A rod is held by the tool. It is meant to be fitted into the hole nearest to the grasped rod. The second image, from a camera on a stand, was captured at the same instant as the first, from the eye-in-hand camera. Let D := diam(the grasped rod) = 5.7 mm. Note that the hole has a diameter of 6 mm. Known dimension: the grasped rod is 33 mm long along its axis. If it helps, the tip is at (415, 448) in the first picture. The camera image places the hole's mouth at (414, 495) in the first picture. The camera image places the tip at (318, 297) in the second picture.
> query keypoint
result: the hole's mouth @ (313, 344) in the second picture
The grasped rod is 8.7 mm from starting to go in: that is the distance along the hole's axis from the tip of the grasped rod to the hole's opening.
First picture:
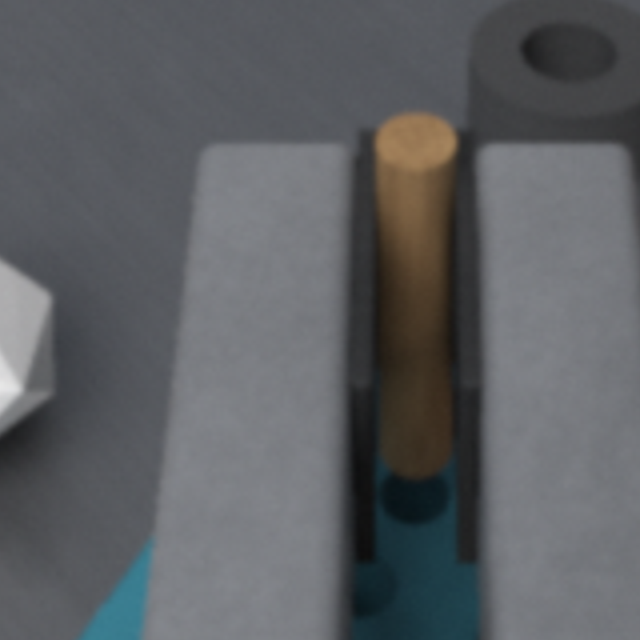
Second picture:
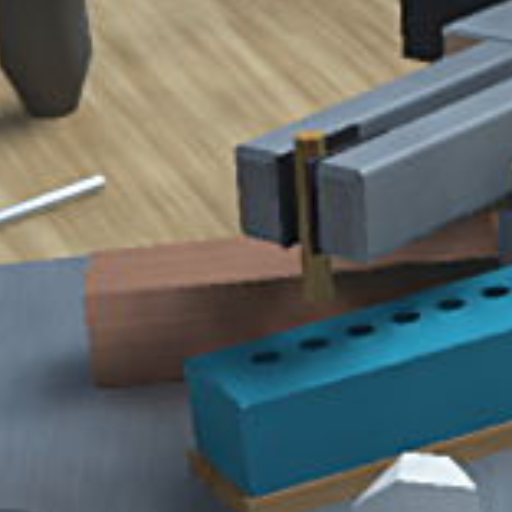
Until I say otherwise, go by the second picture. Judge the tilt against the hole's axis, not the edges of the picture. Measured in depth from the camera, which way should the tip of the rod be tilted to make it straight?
Away from the camera
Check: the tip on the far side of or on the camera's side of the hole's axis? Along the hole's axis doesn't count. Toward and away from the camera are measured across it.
Far side
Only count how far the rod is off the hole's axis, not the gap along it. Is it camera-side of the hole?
No.
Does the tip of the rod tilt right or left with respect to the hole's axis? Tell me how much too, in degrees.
Left, 3 degrees
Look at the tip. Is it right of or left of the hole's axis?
Right
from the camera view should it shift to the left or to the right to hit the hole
to the left
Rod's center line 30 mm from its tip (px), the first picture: (415, 173)
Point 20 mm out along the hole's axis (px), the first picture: (419, 316)
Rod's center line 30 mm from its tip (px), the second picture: (309, 150)
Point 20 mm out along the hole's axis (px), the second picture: (301, 248)
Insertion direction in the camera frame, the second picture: [0.11, 0.90, 0.42]
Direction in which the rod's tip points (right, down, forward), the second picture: [0.05, 0.92, 0.39]
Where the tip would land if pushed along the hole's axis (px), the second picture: (323, 338)
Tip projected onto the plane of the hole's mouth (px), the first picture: (413, 523)
